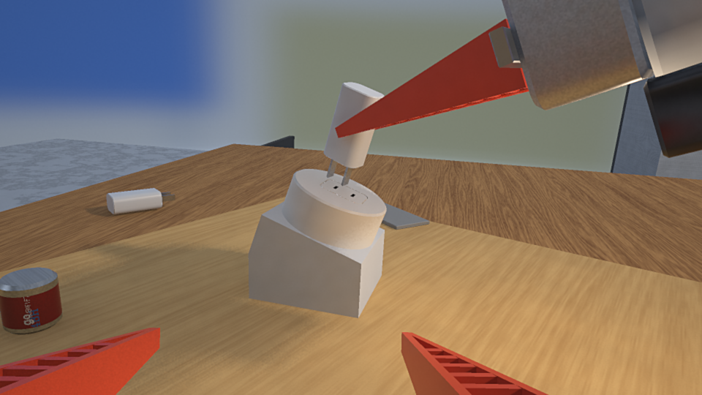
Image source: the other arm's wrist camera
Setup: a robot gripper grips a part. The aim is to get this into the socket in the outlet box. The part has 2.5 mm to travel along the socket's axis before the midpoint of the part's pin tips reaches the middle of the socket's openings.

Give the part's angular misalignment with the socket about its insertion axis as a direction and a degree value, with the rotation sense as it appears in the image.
clockwise 16 deg
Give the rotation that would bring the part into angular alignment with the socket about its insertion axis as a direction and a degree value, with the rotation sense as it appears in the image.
anticlockwise 16 deg
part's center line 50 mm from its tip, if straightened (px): [364, 111]
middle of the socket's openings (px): [344, 191]
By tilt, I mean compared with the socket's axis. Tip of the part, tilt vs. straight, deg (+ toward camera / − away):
-6°
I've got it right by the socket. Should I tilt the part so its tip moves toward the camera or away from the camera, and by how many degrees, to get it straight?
Tip toward the camera, 6°
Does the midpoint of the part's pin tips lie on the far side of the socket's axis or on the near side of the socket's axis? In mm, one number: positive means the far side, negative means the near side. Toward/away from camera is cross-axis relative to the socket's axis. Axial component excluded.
8
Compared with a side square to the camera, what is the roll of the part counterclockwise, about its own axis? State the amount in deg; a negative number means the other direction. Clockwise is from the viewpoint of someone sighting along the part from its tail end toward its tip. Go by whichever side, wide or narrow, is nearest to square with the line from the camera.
-30
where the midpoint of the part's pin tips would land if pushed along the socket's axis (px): [335, 184]
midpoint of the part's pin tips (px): [336, 180]
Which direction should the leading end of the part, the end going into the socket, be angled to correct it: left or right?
left
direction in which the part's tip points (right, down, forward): [-0.27, 0.86, 0.43]
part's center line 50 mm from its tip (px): [357, 110]
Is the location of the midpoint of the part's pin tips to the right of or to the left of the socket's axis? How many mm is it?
left, 7 mm
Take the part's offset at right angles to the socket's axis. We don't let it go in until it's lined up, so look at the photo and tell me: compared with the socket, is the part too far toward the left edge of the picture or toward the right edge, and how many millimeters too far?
Toward the left edge, 7 mm
